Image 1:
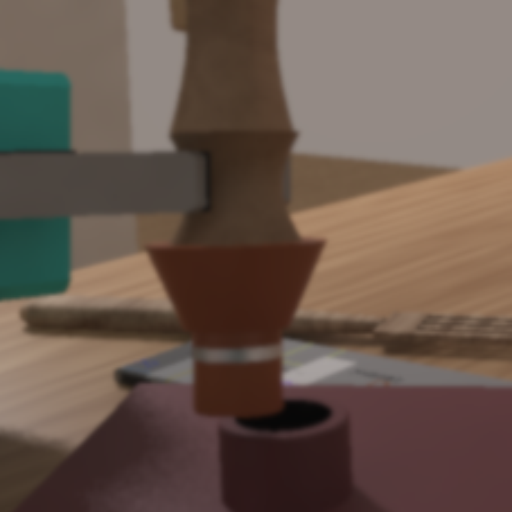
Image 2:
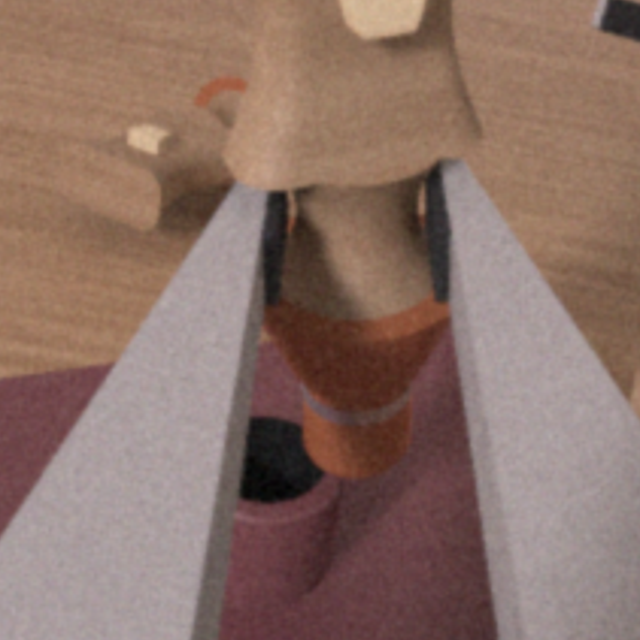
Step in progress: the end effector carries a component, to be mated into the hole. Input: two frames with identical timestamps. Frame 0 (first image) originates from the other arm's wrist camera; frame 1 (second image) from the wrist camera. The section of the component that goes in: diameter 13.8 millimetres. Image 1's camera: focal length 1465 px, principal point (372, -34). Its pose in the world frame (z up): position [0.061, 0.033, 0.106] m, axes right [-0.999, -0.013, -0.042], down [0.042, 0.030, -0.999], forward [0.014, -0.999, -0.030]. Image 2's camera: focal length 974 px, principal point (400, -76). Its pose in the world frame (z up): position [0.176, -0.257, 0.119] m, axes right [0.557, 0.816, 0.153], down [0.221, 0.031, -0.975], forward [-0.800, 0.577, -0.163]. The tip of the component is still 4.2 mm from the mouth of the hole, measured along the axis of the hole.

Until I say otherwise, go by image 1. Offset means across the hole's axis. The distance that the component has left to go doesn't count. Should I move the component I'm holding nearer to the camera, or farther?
I should move it farther.
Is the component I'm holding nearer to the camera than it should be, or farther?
It's nearer than it should be.
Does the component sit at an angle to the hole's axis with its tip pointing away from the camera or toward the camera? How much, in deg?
9.5° toward
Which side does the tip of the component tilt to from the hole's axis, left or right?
left
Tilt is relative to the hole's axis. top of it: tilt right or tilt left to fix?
left
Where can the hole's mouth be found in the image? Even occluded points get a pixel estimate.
(283, 415)
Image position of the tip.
(238, 410)
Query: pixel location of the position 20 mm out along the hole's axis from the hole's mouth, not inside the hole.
(278, 290)
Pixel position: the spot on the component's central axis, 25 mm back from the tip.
(236, 243)
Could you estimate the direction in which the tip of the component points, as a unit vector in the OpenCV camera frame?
[0.03, 0.99, -0.14]
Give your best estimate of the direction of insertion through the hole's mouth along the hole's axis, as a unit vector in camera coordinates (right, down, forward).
[0.04, 1.00, 0.03]
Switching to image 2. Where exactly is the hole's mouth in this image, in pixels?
(266, 457)
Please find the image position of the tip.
(357, 438)
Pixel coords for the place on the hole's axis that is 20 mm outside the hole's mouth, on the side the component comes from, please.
(287, 316)
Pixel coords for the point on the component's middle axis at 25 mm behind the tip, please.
(357, 267)
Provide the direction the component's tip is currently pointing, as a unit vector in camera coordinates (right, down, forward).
[-0.01, 0.97, 0.25]
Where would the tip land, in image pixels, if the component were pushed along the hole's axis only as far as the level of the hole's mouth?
(353, 466)
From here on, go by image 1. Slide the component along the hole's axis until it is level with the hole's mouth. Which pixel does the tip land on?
(239, 437)
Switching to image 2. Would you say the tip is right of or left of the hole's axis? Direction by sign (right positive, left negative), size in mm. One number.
11.3
